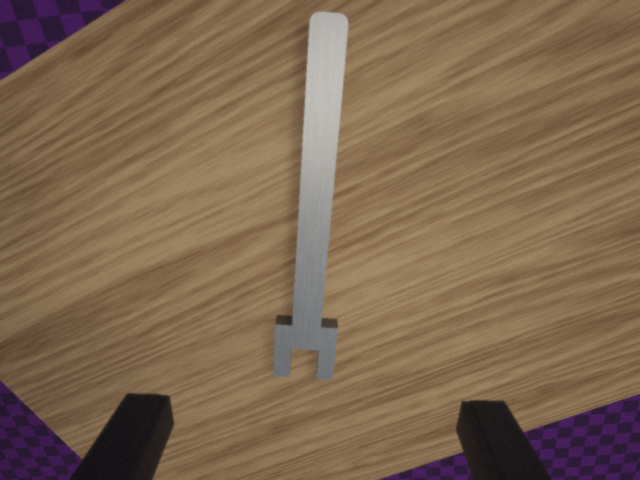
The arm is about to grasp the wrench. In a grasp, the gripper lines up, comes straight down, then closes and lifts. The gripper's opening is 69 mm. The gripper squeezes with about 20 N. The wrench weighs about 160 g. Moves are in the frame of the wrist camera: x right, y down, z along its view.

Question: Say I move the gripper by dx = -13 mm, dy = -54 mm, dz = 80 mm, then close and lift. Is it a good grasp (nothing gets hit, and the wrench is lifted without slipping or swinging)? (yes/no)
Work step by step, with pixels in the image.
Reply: Open fingertips: (207, 208) and (368, 211)
Their height above the table: 4 mm
Way in: clear.
The fingers overlap it by 4 mm from their tips.
Width at the pads: 13 mm
Once gripped, the pads press on it head-on.
Weight: about 160 g
Center of mass: (312, 241), 14 mm horizontally from the middle of where it's gripped
The pads can hold that.
Answer: yes
